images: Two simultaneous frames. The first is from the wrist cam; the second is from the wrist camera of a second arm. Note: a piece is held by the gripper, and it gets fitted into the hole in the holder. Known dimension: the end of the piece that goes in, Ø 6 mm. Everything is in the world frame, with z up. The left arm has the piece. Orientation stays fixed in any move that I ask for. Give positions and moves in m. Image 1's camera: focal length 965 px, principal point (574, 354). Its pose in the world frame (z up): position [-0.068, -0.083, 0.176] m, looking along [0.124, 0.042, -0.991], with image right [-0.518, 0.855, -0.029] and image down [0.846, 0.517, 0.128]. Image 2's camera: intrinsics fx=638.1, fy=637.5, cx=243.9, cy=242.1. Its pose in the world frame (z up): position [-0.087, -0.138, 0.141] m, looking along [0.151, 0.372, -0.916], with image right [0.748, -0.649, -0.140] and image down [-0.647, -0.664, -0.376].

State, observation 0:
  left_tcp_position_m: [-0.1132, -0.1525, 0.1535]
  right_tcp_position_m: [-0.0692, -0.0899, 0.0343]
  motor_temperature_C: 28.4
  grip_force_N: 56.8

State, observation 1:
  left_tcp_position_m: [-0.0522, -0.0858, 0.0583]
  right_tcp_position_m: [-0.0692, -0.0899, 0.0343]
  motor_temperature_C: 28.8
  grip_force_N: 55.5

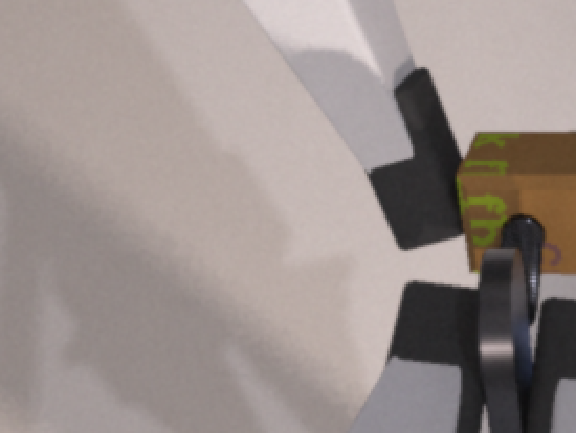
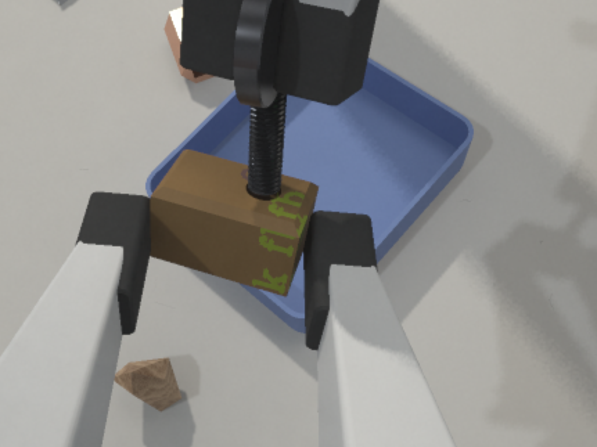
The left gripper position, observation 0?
[-0.1132, -0.1525, 0.1535]
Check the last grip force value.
55.5 N
